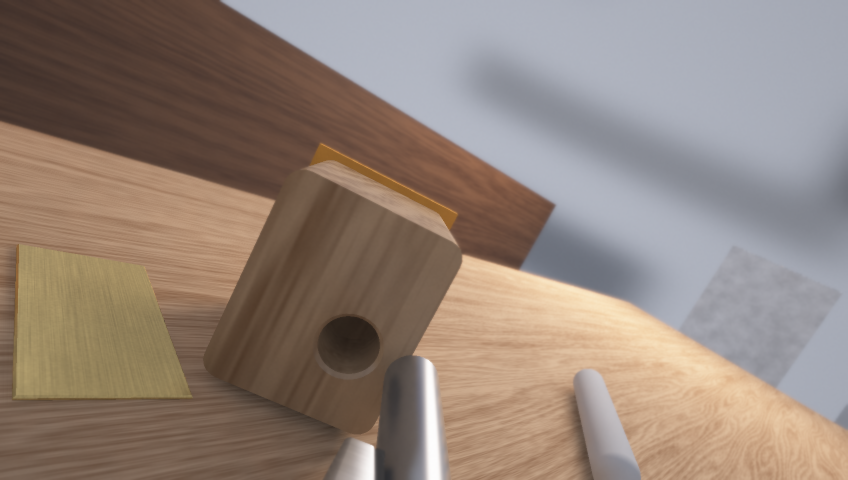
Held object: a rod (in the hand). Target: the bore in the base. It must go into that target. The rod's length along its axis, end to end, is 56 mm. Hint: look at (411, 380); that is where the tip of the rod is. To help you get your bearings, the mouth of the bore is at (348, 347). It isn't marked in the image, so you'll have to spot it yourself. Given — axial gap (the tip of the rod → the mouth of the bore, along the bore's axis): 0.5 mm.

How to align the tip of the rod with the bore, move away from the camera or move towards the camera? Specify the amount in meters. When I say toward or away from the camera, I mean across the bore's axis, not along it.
0.0090 m towards
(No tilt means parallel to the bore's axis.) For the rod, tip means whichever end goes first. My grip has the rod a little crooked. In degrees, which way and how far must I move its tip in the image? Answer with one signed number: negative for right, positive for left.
2°
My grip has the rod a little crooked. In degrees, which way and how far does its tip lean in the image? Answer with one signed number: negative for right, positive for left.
-2°
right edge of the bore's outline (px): (379, 348)
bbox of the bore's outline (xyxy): [316, 317, 379, 375]
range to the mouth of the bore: 13.3 cm
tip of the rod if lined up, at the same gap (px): (348, 347)
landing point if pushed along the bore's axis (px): (411, 380)
